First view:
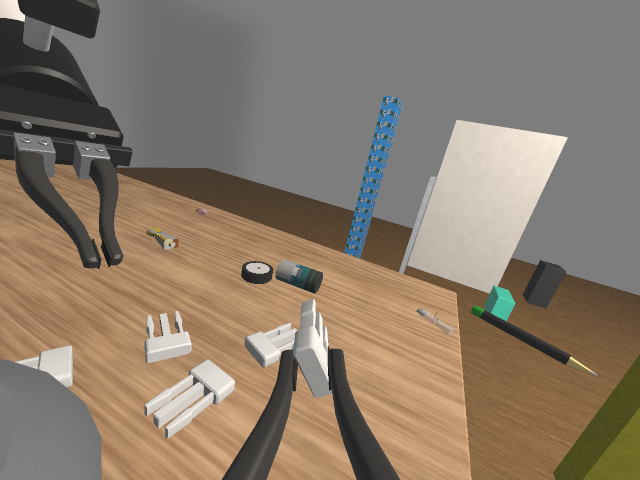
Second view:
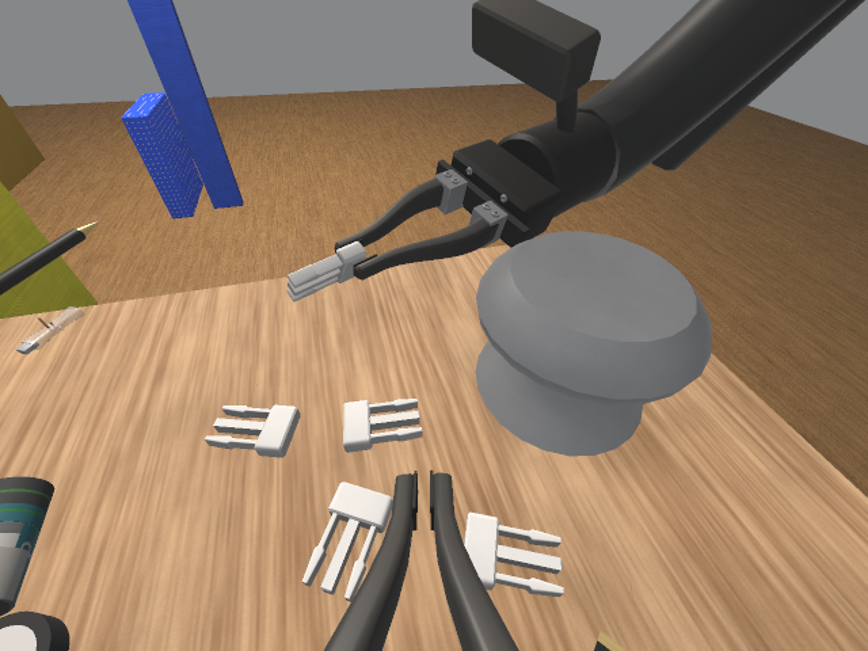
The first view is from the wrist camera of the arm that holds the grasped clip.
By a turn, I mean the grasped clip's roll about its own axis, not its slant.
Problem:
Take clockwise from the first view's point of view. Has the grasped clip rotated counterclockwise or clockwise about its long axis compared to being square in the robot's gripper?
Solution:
counterclockwise
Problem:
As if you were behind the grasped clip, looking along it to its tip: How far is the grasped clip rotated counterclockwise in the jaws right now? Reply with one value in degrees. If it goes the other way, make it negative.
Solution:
19
